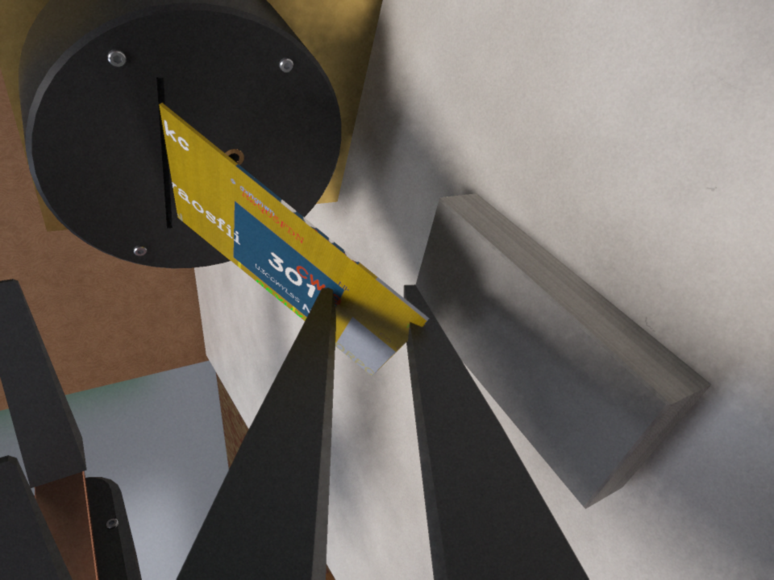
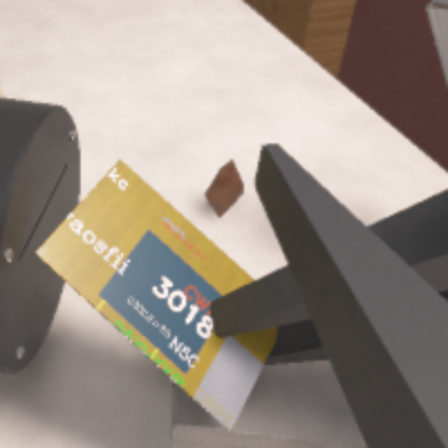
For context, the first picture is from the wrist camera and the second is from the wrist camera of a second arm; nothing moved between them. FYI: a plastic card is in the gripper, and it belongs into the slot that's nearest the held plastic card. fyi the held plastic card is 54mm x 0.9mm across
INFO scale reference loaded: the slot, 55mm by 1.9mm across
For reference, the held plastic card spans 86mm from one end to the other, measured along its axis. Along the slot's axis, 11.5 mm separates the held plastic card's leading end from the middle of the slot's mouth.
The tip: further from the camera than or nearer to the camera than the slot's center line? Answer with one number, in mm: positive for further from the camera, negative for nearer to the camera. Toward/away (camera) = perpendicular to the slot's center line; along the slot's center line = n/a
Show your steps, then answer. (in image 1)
Image 1: tip at (170, 168), slot at (165, 161)
Image 2: tip at (80, 202), slot at (45, 208)
Let g be the gap along the axis, d the offset away from image 1's camera, and s the offset to the right in image 1
s ≈ 0.7 mm
In image 1 it looks 2.3 mm out along the axis: 0.57 g + 0.82 d = 2.3
In image 2 it looks 12.0 mm out along the axis: 0.96 g - 0.15 d + 0.23 s = 12.0
Solving: g = 11.5 mm, d = -5.2 mm
Final answer: -5.2
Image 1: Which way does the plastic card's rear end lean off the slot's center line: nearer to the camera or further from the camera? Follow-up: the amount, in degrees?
Further, 22°
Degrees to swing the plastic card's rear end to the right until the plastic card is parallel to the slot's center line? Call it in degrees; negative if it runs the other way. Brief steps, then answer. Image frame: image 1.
Tip at (170, 168)
50 mm back along its center line: (300, 274)
If it were straight, that would be at (216, 287)
The difference has a component of 89.1 px to the right
At about 3.81 px/mm, that's 89.1 / 3.81 = 23.4 mm
Its rear end leans asin(23.4 / 50) = 28° that way, so its tip points to the left
Final answer: -28
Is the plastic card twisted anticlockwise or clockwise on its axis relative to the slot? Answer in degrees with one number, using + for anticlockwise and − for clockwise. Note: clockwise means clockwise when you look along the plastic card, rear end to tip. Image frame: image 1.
12
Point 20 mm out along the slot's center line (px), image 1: (180, 200)
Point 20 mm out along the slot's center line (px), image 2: (99, 217)
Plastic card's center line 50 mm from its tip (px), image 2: (185, 297)
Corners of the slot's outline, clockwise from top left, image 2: (66, 163), (67, 166), (19, 262), (18, 257)
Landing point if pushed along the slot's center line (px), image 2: (49, 197)
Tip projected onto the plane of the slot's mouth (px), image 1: (162, 147)
